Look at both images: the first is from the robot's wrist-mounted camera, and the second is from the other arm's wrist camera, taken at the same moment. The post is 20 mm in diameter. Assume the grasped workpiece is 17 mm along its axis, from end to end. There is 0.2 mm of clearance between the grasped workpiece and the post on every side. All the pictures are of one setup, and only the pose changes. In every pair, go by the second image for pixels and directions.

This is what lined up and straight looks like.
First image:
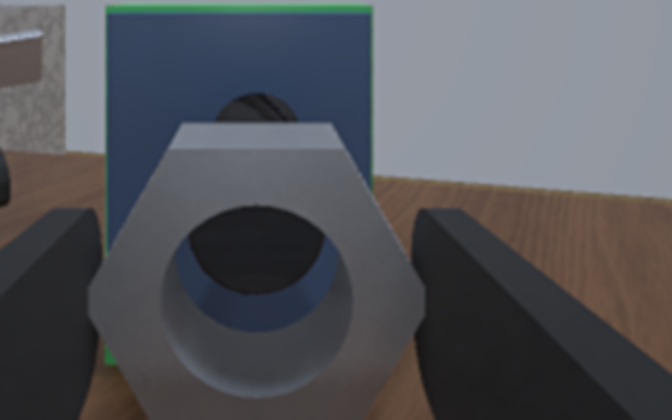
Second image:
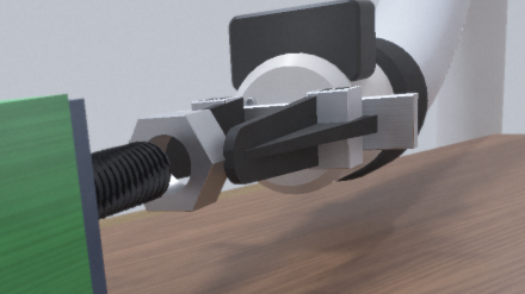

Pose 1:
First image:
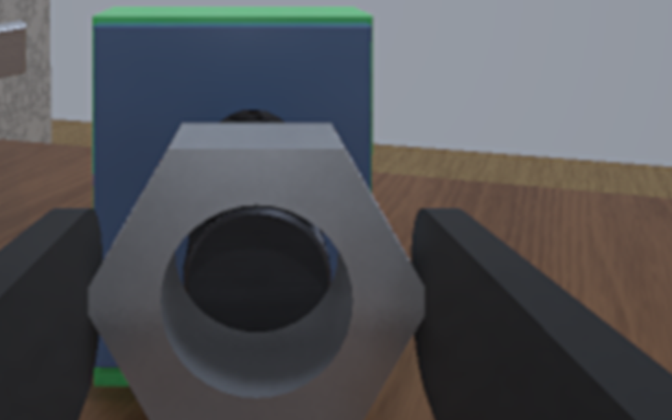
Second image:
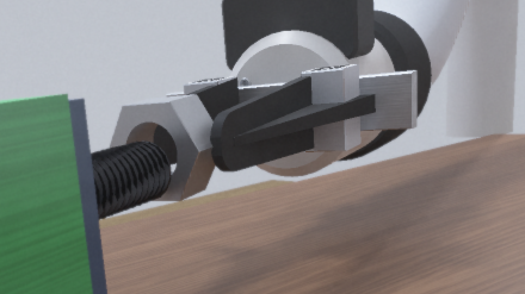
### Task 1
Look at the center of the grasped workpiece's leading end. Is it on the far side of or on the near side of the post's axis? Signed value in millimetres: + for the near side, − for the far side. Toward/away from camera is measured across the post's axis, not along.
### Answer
1.3
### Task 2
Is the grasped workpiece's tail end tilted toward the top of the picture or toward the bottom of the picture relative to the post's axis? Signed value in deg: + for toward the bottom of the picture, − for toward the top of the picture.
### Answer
-2
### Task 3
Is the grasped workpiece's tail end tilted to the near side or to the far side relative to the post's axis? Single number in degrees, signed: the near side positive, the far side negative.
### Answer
1
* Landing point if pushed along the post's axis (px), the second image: [146, 154]

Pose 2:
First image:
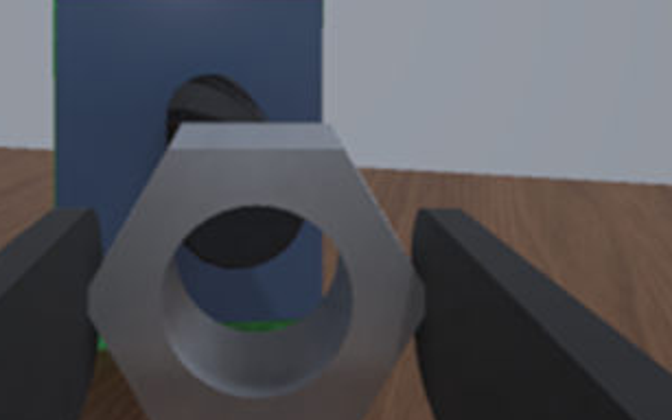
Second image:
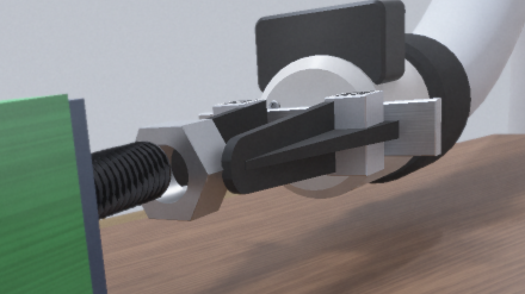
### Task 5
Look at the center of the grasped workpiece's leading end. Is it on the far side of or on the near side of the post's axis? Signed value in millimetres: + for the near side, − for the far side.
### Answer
-1.7
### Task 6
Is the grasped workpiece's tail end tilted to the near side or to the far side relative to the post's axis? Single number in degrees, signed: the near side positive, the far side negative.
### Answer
6
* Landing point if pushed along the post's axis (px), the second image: [145, 180]

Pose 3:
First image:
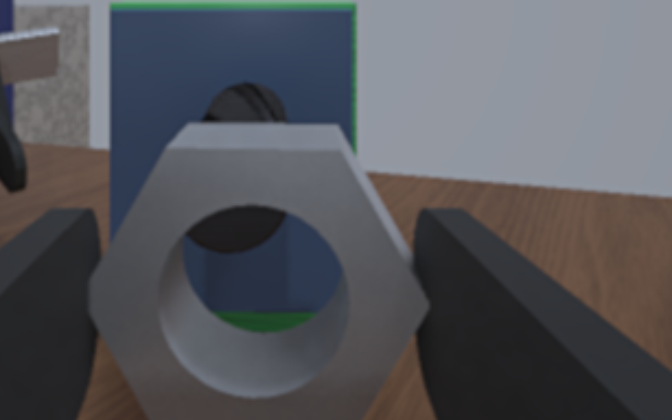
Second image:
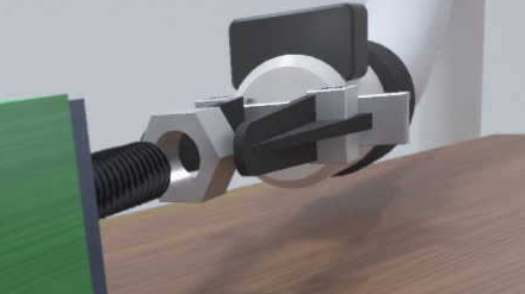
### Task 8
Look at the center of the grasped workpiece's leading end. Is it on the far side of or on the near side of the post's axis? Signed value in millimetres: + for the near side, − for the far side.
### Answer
-5.9
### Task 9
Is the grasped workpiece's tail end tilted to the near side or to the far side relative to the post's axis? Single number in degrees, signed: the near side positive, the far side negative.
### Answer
2
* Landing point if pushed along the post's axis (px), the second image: [132, 172]

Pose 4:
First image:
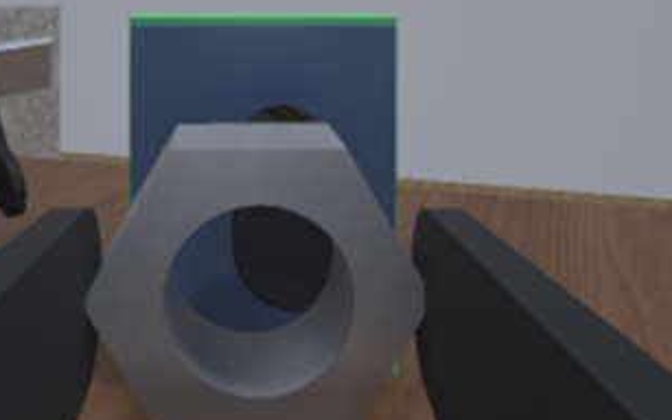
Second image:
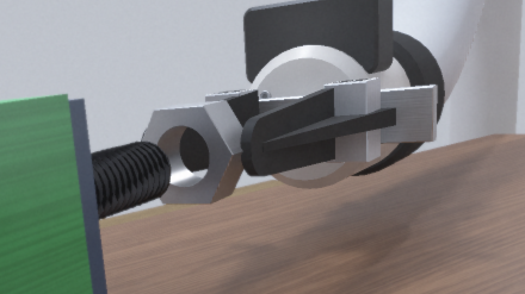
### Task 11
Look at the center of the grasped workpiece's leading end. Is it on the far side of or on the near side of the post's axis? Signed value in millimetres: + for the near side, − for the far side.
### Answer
7.3
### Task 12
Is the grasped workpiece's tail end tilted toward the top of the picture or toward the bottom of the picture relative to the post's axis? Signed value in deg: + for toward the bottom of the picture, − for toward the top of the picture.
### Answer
0
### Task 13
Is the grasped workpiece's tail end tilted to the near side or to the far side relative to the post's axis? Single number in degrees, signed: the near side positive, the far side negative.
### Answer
-2
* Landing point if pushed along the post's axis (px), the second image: [164, 162]
